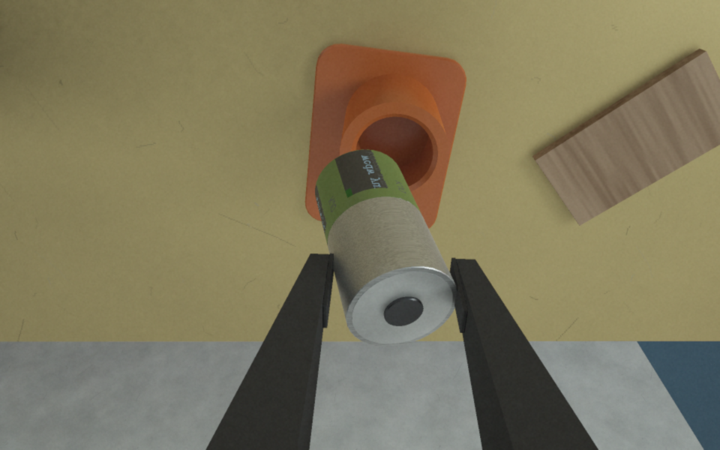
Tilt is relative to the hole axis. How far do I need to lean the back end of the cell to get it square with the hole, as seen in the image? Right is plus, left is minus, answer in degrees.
-13°
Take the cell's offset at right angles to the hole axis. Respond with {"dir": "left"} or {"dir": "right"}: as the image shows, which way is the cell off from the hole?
{"dir": "left"}
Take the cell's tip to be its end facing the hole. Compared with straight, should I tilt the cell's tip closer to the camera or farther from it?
Farther from the camera.
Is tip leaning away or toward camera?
toward
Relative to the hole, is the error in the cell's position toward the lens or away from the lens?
Toward the lens
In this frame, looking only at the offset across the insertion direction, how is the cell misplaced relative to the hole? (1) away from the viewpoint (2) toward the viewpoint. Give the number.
2
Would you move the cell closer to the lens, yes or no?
No
